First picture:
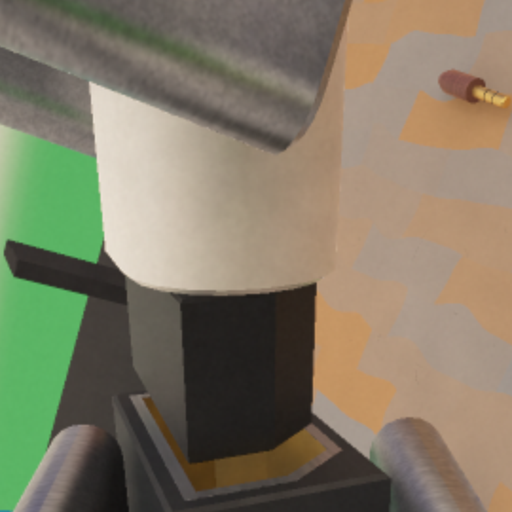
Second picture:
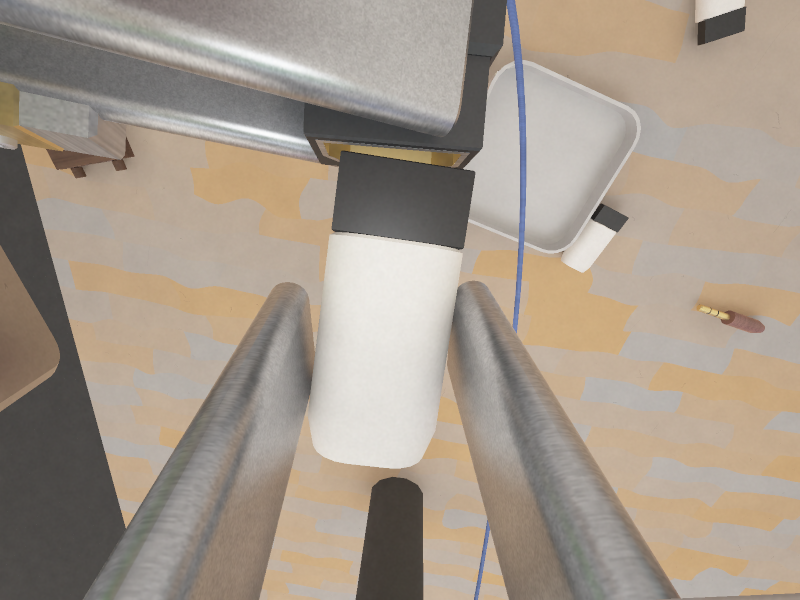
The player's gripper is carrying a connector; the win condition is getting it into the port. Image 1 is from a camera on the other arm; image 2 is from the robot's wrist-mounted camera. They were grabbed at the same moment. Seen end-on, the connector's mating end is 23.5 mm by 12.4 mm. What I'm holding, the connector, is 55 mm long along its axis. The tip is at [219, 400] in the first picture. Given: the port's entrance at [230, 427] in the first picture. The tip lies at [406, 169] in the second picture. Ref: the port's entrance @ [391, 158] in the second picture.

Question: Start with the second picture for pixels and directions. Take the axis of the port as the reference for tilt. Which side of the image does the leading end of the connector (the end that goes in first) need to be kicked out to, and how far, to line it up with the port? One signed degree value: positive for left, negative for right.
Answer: 4°

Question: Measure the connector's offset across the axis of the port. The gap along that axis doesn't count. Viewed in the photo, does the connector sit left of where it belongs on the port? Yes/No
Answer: No

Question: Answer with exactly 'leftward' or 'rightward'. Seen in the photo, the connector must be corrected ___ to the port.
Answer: leftward

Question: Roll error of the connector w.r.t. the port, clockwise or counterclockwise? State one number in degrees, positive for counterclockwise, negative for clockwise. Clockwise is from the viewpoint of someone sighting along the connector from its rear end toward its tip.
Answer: 1
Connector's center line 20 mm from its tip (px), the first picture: [213, 185]
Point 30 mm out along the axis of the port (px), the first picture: [213, 75]
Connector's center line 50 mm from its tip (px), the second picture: [371, 422]
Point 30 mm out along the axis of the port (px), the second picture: [381, 316]
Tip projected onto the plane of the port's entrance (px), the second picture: [407, 159]
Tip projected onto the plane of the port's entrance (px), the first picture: [220, 417]

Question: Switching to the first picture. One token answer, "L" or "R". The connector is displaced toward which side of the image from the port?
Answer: L

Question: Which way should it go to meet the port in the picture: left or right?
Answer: Right
